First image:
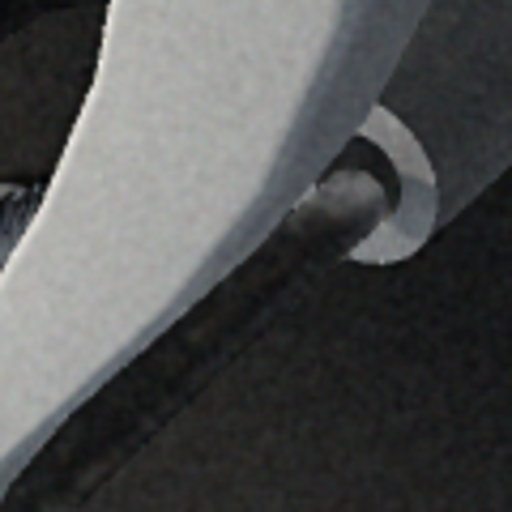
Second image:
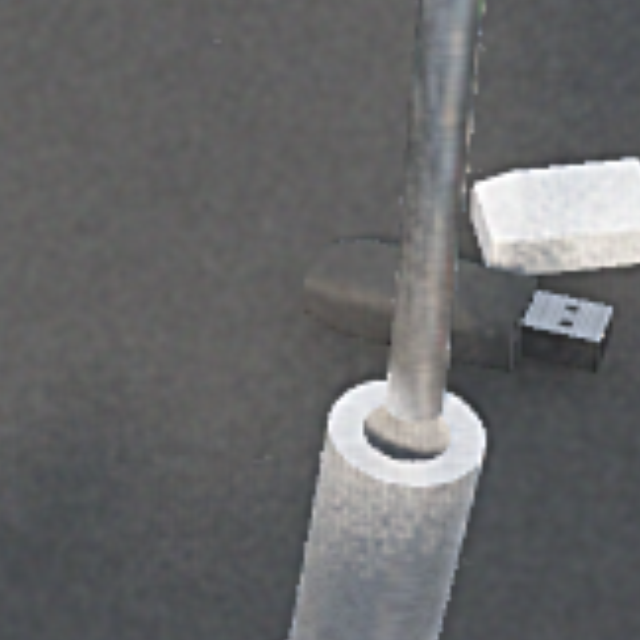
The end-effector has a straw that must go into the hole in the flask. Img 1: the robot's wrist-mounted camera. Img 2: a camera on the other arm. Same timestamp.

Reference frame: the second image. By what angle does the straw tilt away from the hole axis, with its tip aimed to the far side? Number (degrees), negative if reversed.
-5

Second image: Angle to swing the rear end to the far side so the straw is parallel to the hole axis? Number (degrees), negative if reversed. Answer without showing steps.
-5
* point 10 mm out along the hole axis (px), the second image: (427, 335)
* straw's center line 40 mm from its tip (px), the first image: (31, 498)
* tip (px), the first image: (355, 200)
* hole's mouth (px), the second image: (407, 431)

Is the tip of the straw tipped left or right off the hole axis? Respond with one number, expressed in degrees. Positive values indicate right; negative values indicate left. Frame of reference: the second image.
6

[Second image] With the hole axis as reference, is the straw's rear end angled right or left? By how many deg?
left, 6°
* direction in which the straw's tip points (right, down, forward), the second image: [0.00, 0.74, 0.68]

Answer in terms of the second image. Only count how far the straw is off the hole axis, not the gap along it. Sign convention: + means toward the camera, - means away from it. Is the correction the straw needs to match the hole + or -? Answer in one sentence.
The correction is +.

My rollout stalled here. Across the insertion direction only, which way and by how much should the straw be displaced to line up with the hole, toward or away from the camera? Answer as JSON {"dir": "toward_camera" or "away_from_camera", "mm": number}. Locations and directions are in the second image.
{"dir": "toward_camera", "mm": 1.2}
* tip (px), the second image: (414, 405)
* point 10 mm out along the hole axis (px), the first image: (271, 253)
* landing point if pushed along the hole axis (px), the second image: (411, 422)
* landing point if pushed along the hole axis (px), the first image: (370, 187)
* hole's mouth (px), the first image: (355, 180)

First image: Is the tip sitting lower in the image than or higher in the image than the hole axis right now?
lower
